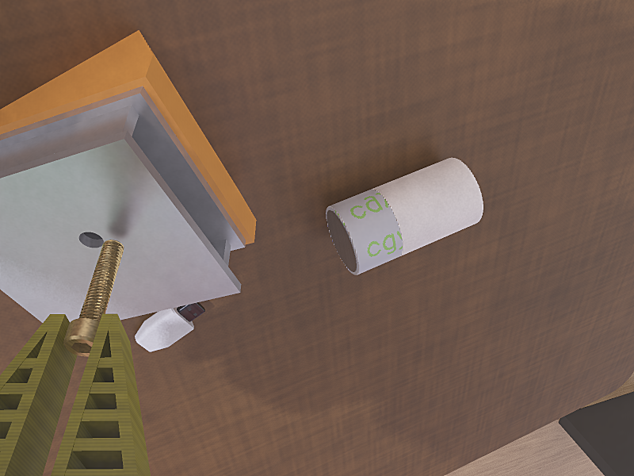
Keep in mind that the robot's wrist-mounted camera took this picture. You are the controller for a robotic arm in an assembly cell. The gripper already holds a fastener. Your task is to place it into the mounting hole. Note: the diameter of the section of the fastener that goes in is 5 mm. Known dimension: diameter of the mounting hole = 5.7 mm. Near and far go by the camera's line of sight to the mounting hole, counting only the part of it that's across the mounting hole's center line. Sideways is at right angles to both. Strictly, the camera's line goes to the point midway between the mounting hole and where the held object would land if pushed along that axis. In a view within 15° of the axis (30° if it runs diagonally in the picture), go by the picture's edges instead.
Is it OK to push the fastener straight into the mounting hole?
No. Move the fastener 5.2 mm left and 3.1 mm away from the camera. Then push it straight in.

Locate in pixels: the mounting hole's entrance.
[91, 240]

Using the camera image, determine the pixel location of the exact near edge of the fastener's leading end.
[115, 239]

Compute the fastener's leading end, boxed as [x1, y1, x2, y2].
[103, 239, 124, 252]

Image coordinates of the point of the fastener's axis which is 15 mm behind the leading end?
[97, 297]

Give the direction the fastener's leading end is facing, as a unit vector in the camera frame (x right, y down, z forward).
[-0.01, -0.74, 0.67]

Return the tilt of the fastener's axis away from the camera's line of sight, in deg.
51.1

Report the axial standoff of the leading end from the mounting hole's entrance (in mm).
2.4

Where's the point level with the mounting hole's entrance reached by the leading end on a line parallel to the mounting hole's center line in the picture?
[116, 238]
